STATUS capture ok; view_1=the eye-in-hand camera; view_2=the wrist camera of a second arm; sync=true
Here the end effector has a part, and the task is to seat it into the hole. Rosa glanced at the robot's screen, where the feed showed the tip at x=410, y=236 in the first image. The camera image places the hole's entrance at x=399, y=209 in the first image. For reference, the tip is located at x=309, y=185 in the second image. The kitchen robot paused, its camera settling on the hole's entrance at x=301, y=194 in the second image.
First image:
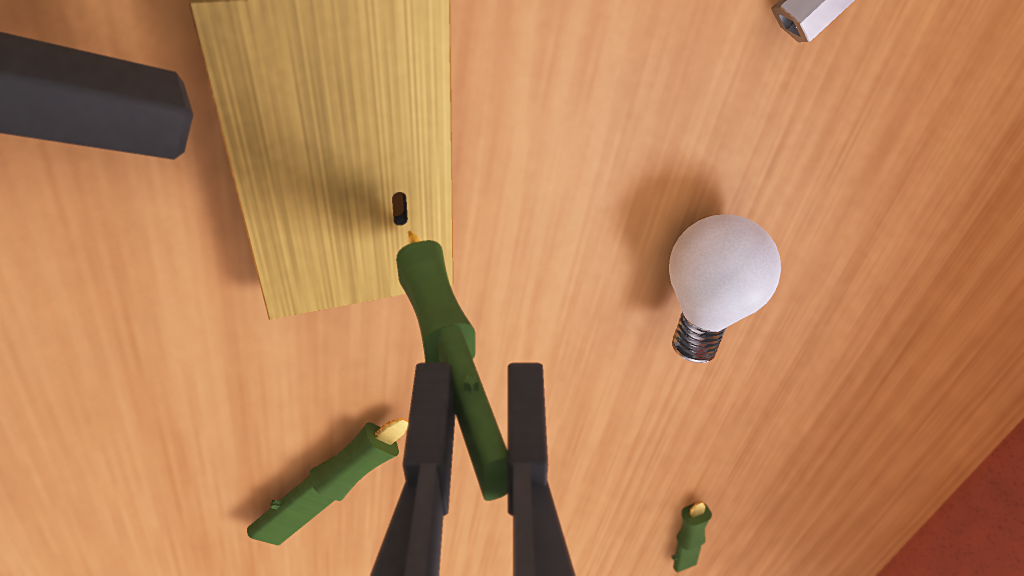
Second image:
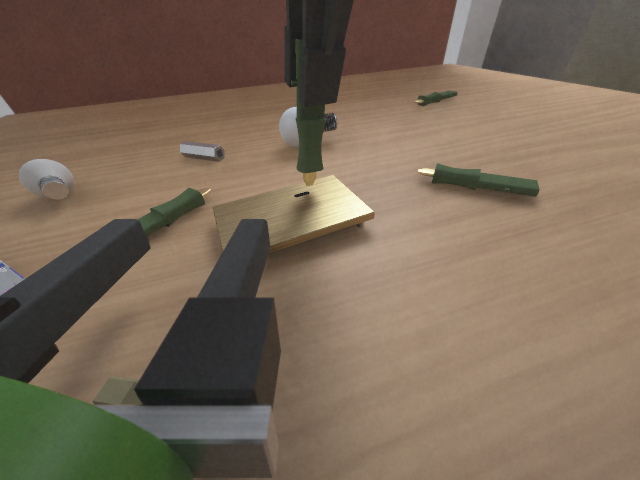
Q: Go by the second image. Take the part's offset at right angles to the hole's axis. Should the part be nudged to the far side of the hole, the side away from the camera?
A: No
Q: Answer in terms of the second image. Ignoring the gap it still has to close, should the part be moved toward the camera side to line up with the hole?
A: Yes
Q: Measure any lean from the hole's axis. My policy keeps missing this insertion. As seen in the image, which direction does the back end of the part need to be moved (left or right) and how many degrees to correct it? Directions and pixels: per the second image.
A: Left, 5 degrees
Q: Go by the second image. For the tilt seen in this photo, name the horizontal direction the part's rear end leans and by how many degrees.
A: Right, 5°
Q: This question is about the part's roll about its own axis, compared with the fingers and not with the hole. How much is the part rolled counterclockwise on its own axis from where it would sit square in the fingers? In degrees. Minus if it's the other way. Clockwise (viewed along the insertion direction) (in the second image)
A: -2
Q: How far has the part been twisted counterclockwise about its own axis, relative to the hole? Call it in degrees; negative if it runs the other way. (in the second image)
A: 3
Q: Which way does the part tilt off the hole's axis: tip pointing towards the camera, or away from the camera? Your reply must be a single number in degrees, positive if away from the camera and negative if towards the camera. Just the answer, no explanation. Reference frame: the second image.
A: -2
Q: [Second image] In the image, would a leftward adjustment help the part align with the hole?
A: Yes
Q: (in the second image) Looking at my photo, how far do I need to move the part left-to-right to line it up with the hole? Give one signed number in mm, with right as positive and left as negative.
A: -5.6 mm
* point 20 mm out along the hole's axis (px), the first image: x=417, y=252
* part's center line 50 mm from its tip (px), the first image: x=462, y=382
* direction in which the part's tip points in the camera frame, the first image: [-0.32, -0.69, 0.65]
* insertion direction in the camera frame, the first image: [-0.33, -0.61, 0.72]
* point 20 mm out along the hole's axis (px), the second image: x=298, y=165
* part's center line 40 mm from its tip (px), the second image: x=310, y=119
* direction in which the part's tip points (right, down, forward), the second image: [-0.04, 0.78, 0.63]
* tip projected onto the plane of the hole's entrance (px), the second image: x=310, y=190
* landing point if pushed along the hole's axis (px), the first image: x=406, y=228
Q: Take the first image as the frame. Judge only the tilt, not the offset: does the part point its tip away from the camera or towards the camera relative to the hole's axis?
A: towards
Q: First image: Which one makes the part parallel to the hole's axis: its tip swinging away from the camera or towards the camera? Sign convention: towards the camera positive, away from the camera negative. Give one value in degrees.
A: -5
